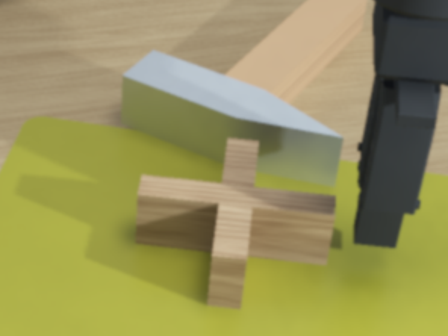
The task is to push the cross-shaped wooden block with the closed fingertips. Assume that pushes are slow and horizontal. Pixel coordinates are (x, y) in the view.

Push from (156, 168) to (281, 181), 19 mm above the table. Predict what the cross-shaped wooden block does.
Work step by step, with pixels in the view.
In the view, it goes mostly right.
The center of mass is at (234, 220). Projected to the push's height, it's at (234, 214).
The push's line passes above the center of mass.
Pushing right, above the center of mass, turns it clockwise.
Answer: It slides, and turns clockwise by about 40° (seen from above).
